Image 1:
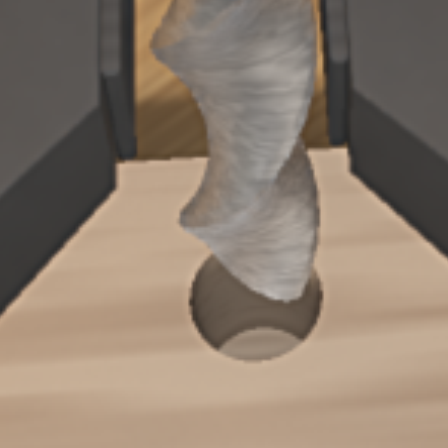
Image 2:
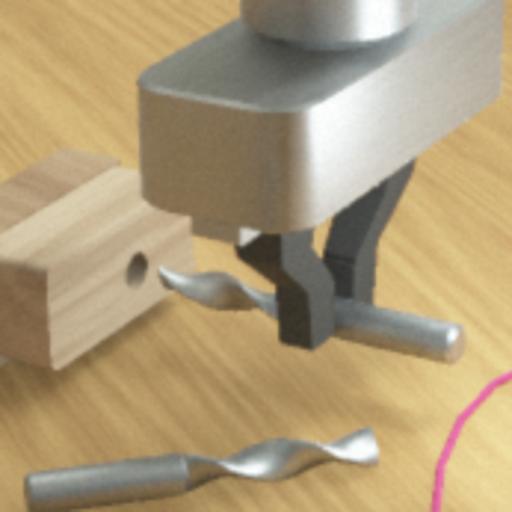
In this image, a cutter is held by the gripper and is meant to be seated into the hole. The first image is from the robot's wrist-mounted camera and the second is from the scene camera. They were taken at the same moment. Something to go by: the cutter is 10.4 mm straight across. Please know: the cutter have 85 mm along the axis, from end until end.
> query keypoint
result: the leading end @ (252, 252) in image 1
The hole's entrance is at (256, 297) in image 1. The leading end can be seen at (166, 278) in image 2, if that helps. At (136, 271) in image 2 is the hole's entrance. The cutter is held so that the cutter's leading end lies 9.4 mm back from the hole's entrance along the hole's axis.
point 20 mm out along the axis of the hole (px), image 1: (248, 194)
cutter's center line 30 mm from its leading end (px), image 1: (235, 65)
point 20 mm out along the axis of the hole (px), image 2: (200, 286)
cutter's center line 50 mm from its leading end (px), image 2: (332, 316)
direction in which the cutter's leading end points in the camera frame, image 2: [-0.81, -0.22, 0.54]
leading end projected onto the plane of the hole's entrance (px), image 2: (136, 271)
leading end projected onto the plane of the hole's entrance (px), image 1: (256, 297)
